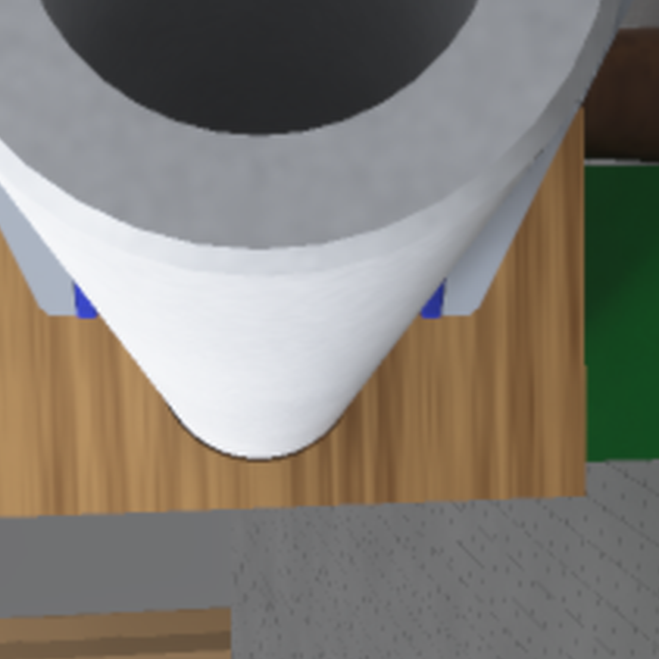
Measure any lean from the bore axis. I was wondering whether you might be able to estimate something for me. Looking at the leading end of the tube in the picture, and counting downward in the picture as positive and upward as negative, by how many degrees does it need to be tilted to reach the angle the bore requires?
-7°

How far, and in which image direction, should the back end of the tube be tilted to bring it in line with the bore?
9° to the right

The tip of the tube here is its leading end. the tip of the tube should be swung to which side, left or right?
left

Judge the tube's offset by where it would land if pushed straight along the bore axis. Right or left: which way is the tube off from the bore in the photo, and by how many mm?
Left, 1 mm
